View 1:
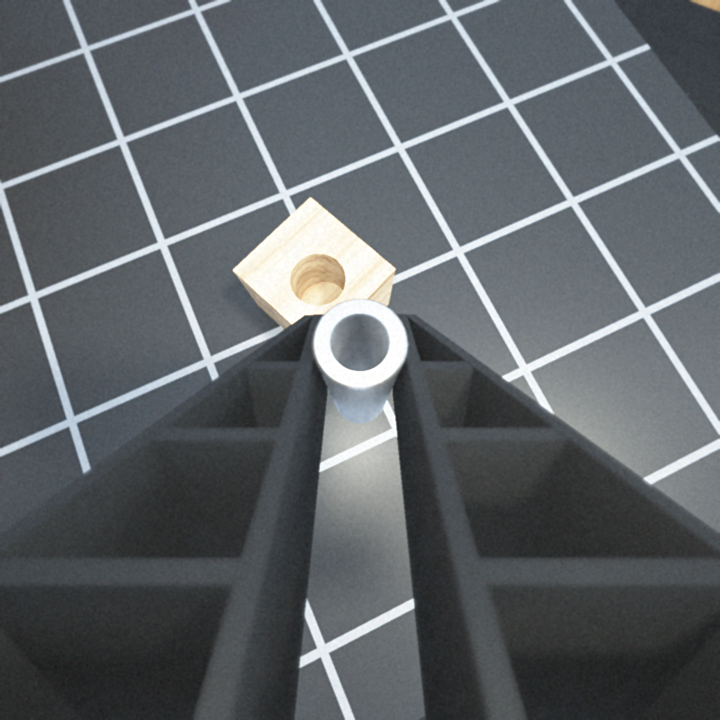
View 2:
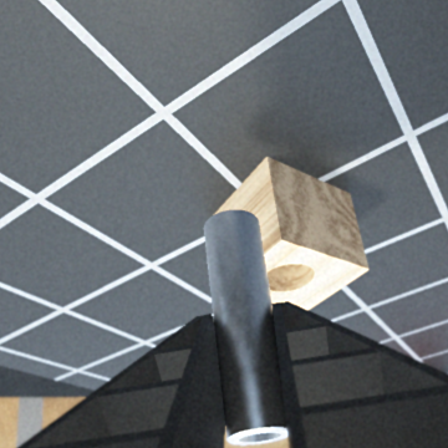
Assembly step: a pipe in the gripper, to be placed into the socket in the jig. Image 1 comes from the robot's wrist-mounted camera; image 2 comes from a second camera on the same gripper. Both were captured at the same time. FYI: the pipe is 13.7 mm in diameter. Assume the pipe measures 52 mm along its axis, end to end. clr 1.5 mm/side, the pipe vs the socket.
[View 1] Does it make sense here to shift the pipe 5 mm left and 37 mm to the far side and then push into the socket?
Yes. It's already straight, so go ahead.
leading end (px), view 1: [360, 397]
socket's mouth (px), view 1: [317, 279]
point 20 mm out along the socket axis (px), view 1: [309, 246]
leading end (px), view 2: [231, 227]
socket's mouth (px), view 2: [288, 278]
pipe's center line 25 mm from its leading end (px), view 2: [244, 319]
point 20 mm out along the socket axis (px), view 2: [298, 336]
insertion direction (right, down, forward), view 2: [-0.12, -0.91, 0.39]
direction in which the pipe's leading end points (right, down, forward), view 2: [-0.13, -0.92, 0.36]
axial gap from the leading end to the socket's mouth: 4 mm
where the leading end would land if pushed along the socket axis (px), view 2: [230, 215]
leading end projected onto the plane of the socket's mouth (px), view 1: [360, 399]
